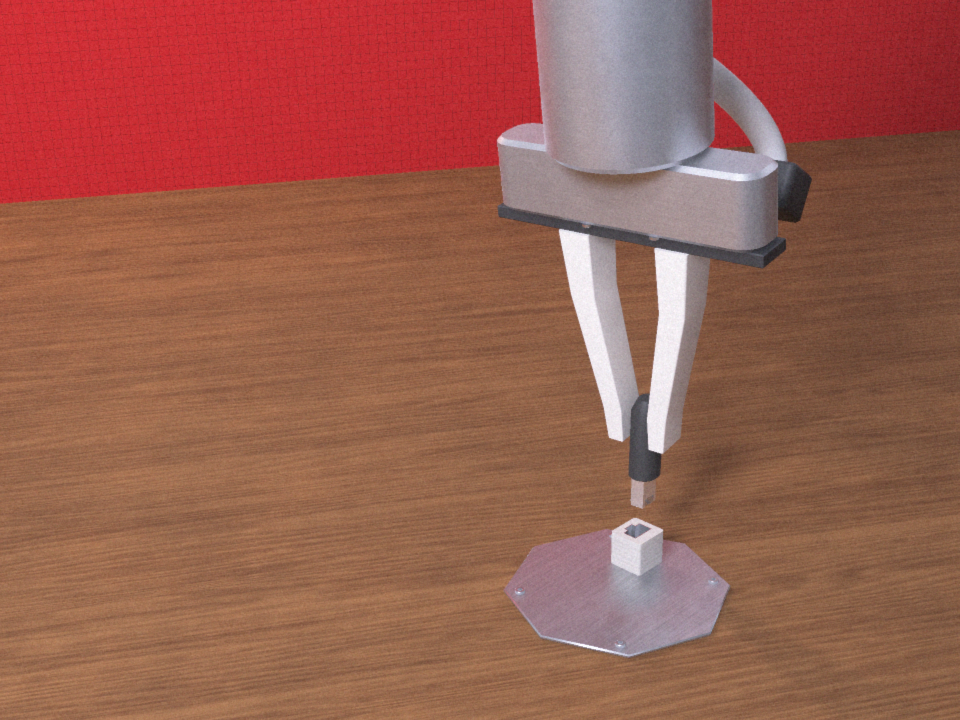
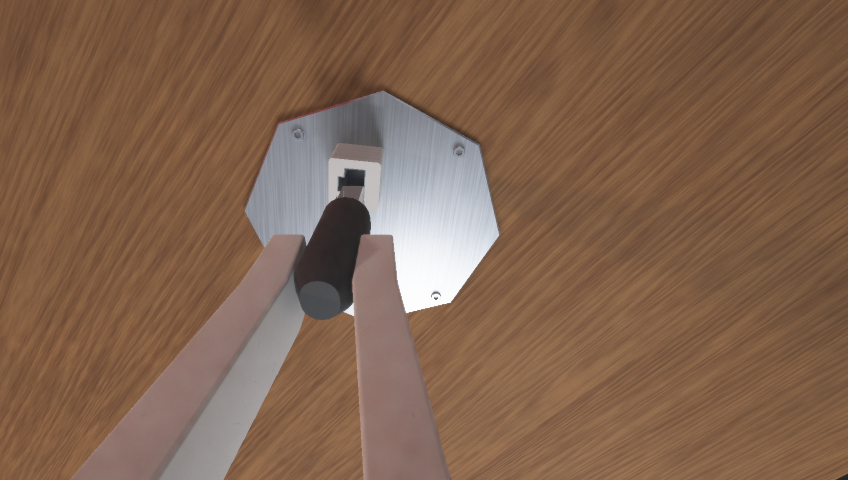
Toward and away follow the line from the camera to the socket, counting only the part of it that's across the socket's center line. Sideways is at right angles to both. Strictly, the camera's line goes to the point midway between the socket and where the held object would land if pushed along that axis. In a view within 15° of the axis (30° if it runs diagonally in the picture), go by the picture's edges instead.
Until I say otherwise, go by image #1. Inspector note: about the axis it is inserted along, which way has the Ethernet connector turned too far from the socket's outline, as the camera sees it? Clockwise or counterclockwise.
counterclockwise

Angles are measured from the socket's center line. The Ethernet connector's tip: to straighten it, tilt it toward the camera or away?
Away, by 2.0°.

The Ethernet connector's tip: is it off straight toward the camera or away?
Toward, by 2.0°.

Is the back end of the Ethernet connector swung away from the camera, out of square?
Yes

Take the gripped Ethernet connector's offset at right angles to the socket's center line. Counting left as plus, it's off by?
-2.2 mm

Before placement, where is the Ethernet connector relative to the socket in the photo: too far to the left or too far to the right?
It's too far to the right.
